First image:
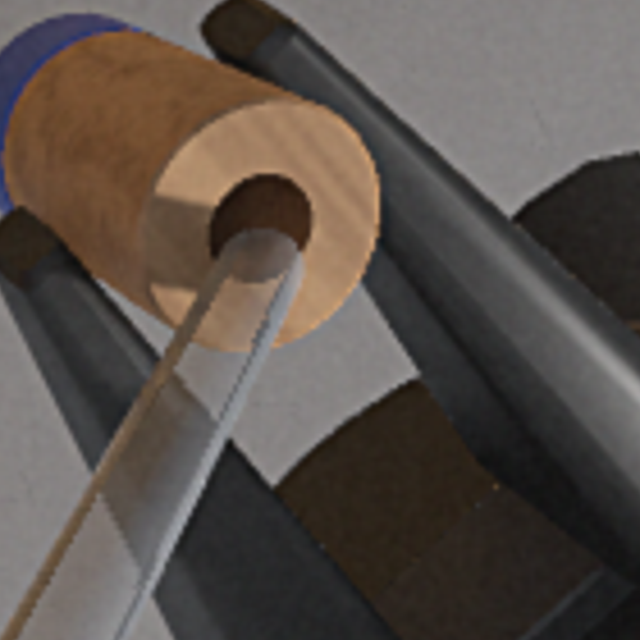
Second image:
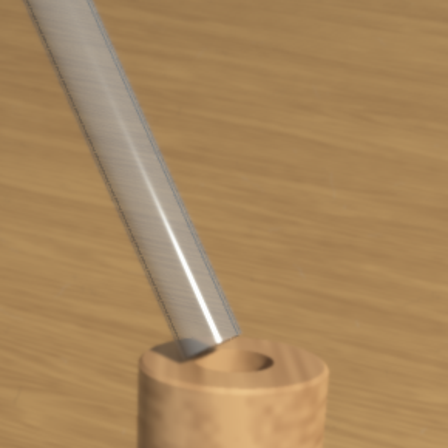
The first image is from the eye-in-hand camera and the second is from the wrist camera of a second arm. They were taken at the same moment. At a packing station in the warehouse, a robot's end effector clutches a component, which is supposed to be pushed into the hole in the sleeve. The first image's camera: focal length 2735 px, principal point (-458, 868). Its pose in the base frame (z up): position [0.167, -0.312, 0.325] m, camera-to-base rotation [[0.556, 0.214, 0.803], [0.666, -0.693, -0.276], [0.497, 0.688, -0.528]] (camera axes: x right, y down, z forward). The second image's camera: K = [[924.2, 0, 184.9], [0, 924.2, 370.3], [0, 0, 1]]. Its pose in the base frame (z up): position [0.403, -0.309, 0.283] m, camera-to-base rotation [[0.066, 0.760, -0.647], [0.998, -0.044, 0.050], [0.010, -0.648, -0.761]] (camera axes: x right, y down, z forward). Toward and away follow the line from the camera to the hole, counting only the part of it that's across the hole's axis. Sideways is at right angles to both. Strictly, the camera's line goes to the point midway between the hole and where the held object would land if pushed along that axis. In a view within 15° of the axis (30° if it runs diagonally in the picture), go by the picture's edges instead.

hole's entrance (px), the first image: (260, 228)

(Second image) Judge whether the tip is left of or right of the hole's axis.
left

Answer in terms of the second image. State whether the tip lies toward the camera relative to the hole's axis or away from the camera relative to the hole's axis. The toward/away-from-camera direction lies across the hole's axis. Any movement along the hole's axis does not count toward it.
toward

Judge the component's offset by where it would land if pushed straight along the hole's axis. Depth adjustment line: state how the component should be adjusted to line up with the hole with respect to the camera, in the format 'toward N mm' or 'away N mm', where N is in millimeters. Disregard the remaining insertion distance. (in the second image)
away 2 mm
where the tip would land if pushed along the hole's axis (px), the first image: (251, 264)
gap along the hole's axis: 2 mm

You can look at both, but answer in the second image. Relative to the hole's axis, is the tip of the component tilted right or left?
right

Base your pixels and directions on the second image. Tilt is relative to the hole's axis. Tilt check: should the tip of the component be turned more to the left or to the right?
left
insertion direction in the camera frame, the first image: [-0.16, -0.43, 0.89]
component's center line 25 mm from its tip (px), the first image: (196, 389)
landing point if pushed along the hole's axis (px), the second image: (212, 364)
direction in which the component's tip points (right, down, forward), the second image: [0.41, 0.91, -0.03]
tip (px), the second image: (212, 346)
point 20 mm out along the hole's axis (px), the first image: (381, 294)
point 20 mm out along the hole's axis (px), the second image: (243, 149)
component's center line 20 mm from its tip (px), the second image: (127, 156)
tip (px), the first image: (260, 269)

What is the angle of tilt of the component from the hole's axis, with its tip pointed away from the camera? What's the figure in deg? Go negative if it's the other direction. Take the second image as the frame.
-18

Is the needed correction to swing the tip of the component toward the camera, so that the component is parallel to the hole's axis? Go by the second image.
no
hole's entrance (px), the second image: (233, 360)
